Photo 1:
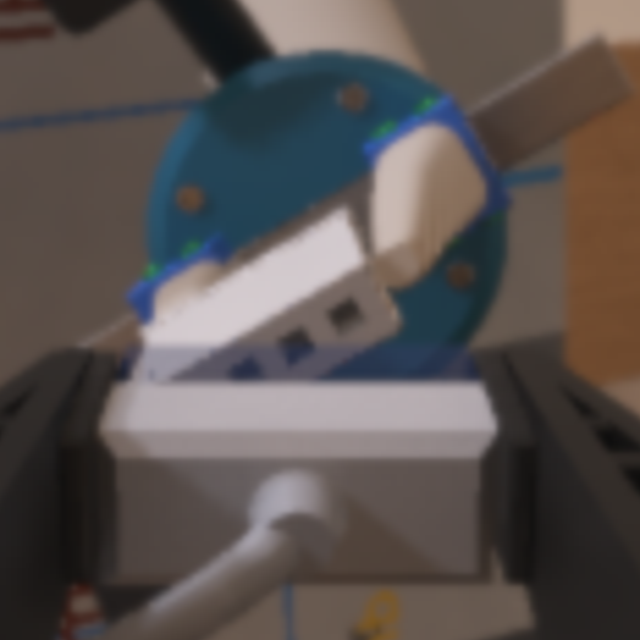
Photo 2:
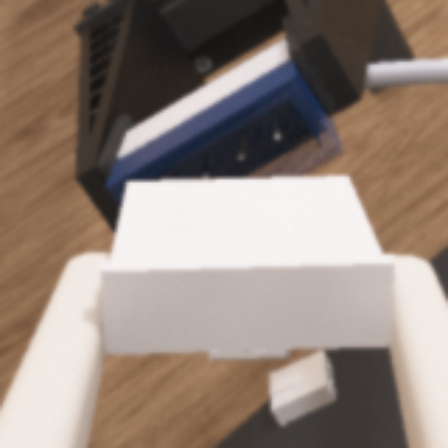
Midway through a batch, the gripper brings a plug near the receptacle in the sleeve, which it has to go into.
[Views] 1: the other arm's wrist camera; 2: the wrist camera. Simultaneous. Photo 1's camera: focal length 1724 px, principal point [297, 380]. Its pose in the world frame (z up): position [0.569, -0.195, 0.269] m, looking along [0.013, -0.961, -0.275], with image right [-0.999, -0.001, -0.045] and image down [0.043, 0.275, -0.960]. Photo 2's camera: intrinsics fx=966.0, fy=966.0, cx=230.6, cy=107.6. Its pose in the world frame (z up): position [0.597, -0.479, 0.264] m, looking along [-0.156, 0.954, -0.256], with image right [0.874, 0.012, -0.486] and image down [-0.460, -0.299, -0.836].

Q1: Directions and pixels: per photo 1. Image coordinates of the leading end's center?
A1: [271, 361]
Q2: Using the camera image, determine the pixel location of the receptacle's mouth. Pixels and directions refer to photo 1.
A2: [297, 410]
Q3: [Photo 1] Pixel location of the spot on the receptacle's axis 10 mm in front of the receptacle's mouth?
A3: [297, 379]
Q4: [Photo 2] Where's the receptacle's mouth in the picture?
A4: [223, 171]
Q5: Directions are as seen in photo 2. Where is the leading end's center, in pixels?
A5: [238, 210]
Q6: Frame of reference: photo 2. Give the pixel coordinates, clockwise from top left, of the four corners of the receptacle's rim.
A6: [126, 193], [290, 98], [322, 149], [159, 241]
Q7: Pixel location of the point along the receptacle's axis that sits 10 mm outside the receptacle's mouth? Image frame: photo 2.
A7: [221, 197]
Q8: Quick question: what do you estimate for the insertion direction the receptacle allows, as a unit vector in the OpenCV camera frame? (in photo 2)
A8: [0.02, -0.29, 0.96]
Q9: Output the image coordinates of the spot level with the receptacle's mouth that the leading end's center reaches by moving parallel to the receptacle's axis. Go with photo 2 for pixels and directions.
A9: [240, 163]
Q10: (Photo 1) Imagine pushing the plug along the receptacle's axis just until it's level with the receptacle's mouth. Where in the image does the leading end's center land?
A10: [269, 412]
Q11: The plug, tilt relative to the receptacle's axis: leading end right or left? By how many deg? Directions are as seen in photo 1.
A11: 3° right
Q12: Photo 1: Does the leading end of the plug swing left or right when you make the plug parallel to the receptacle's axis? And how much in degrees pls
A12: 3° left
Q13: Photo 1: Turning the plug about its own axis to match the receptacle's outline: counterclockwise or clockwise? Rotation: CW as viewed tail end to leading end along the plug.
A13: Counterclockwise
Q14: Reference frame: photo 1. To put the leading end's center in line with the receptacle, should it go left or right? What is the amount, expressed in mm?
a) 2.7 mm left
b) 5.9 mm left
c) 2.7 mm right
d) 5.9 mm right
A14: c
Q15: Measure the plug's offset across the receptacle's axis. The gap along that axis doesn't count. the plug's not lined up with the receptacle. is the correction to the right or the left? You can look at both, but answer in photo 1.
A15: to the right
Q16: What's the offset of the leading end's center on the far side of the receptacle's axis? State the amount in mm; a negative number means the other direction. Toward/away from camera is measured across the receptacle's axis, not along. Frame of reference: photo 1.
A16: 0.3
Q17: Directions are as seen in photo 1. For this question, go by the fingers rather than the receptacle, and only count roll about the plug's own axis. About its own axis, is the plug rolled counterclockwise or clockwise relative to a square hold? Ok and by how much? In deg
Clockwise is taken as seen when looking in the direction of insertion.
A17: 1° counterclockwise
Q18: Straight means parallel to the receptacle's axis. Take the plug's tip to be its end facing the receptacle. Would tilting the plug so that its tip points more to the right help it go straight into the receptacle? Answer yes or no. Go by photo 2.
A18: yes
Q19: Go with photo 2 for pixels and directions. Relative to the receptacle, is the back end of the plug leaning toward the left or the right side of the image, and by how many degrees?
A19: Toward the right side, 3 degrees
